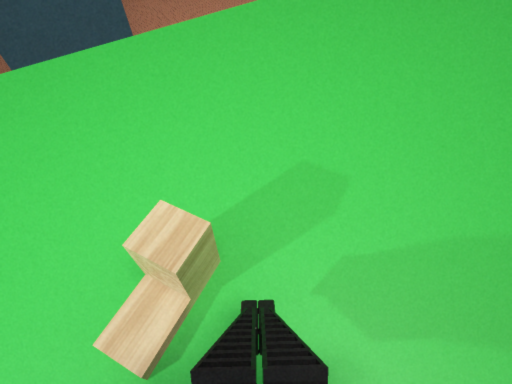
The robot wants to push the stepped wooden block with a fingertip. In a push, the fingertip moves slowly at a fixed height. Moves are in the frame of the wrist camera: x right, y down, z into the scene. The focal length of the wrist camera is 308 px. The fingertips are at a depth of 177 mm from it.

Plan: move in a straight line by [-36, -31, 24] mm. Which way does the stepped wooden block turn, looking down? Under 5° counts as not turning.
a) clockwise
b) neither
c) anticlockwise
c

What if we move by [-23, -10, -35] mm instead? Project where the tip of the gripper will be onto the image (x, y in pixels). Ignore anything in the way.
[208, 320]

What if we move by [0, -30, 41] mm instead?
[257, 248]
